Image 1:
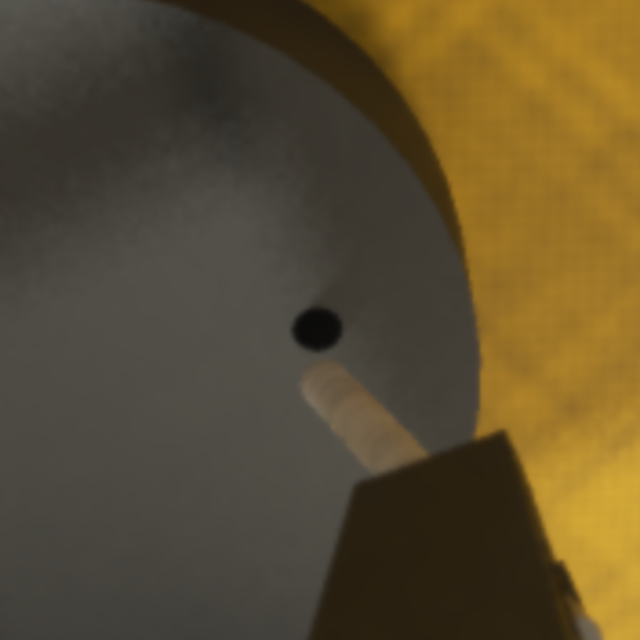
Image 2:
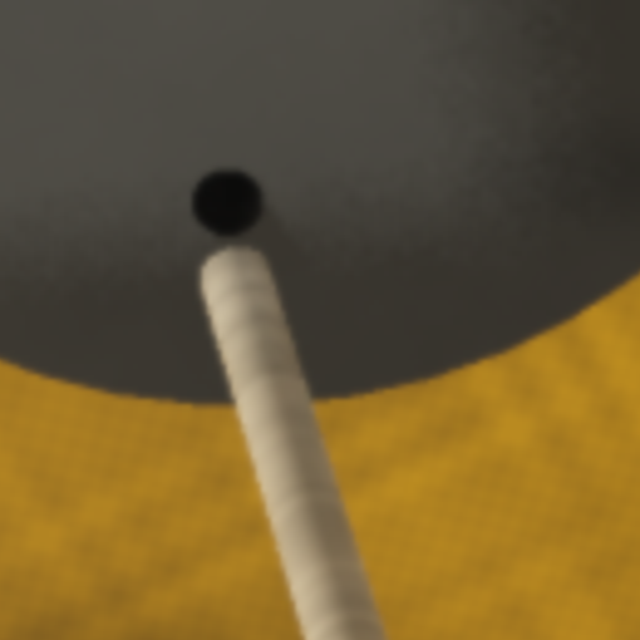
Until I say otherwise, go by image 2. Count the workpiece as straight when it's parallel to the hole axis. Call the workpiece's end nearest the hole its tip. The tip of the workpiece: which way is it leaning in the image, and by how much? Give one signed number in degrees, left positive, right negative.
9.6°

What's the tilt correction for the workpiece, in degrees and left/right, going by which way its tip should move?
9.6° right

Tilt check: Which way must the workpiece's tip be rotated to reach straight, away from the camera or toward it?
The tip must be rotated 17.2° away from the camera.
